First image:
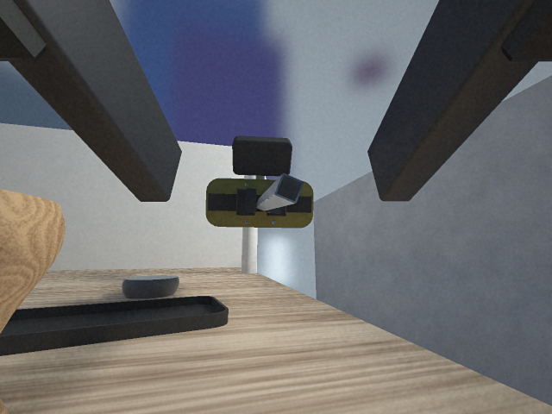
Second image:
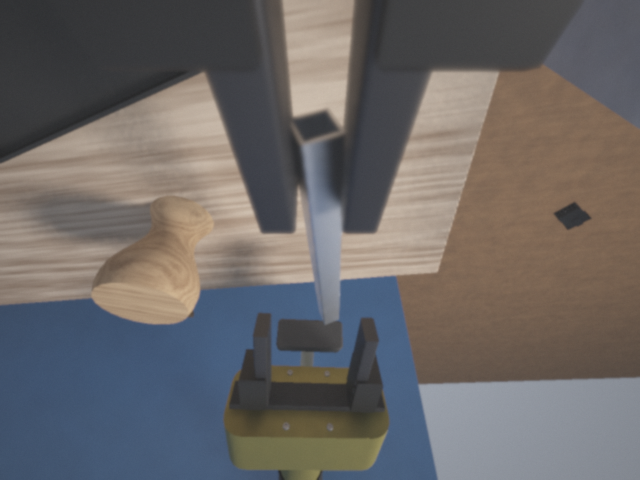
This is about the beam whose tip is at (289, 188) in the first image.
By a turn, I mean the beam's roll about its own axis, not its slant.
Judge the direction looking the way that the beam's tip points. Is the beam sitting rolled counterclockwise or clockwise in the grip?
Counterclockwise
